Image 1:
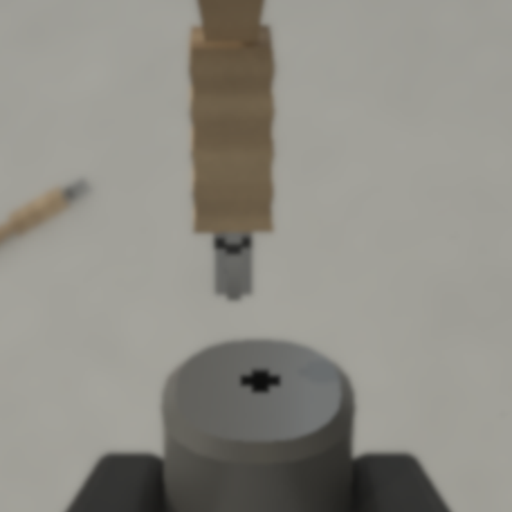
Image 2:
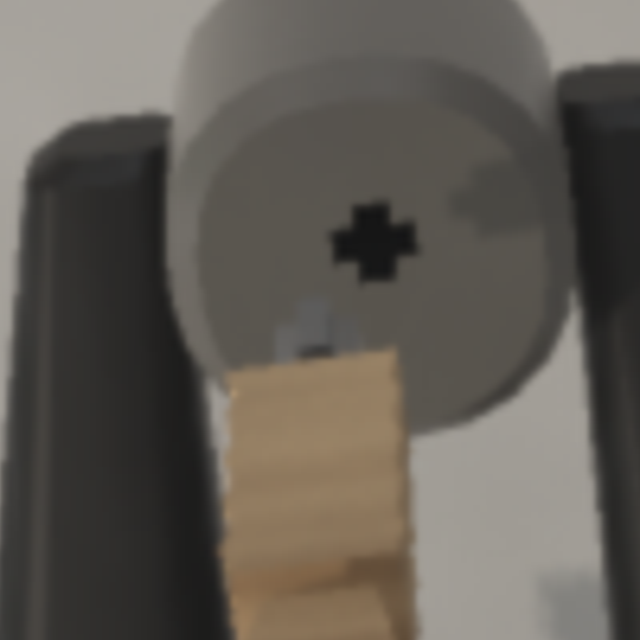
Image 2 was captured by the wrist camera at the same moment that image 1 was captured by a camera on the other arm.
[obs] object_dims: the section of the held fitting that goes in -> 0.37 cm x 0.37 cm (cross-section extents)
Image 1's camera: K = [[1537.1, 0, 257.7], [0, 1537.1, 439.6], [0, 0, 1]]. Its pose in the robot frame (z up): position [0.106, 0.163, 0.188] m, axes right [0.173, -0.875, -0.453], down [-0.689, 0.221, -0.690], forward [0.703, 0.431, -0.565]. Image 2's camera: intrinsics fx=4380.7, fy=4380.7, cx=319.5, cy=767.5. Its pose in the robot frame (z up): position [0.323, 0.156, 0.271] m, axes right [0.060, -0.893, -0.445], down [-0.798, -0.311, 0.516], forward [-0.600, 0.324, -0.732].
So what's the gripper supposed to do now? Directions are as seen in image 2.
Move the held fitting 2.7 mm right. Then push it straight in.

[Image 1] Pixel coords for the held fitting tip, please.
[233, 291]

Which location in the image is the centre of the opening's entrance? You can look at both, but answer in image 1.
[260, 380]

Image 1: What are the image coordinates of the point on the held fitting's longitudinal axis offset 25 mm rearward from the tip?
[231, 48]

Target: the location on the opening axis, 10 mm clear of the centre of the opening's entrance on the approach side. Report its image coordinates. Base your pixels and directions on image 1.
[260, 297]

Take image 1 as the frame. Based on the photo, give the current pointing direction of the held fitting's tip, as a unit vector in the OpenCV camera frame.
[0.00, 0.78, 0.62]

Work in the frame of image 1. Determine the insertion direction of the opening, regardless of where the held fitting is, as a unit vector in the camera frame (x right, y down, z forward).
[0.00, 0.78, 0.62]

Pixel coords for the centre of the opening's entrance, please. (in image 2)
[374, 242]

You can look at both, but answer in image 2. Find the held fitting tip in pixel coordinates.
[318, 333]

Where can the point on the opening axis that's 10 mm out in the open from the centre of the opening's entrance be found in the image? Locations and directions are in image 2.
[377, 334]

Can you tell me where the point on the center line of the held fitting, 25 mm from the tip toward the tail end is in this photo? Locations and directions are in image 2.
[321, 600]

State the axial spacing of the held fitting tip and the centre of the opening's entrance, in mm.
10.4 mm

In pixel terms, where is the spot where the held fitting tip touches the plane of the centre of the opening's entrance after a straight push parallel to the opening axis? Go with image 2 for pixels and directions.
[317, 238]

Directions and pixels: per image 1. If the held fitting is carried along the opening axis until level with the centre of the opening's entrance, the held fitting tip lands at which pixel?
[234, 377]

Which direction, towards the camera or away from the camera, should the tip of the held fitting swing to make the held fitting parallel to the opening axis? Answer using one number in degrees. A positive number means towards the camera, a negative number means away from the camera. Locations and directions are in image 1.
-0.1

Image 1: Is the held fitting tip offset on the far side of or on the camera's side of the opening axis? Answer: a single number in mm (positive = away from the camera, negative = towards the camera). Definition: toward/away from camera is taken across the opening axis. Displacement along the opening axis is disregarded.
0.6

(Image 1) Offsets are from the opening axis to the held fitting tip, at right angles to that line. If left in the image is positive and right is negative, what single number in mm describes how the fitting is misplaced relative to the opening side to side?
+2.6 mm
